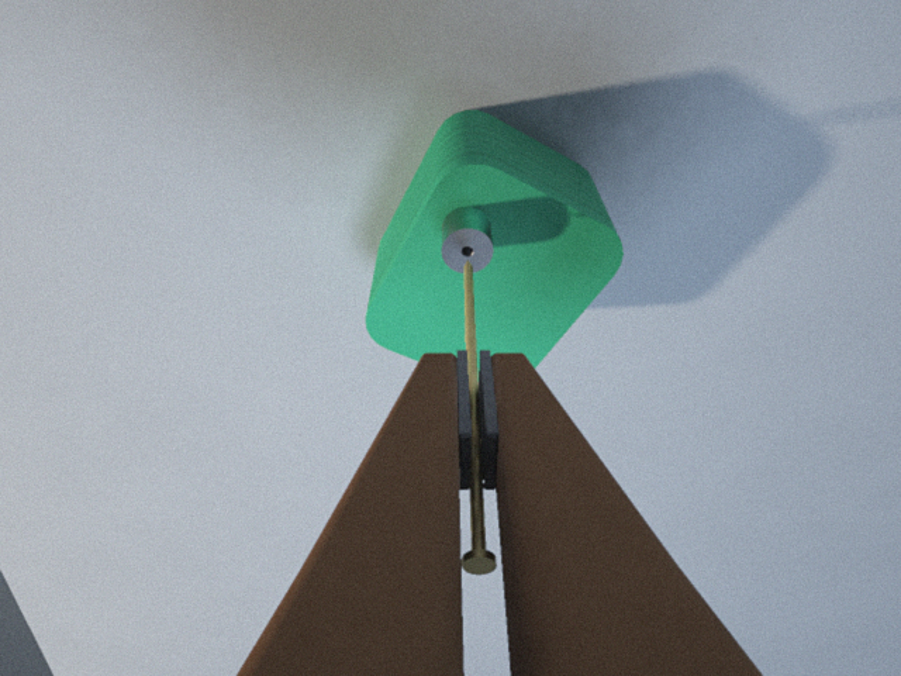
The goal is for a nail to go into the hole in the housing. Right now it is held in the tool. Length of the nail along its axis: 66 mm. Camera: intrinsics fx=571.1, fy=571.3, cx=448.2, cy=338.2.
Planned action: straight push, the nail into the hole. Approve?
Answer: Yes. It's lined up and straight, so push it straight in.

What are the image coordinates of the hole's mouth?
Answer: (467, 251)

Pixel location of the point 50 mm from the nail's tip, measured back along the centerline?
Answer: (475, 456)

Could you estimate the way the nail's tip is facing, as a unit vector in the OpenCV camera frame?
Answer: [0.01, -0.64, 0.77]

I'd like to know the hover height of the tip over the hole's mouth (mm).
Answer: 3 mm

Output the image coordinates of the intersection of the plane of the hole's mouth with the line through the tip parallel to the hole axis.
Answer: (467, 251)

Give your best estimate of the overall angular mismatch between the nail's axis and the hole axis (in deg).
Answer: 0°
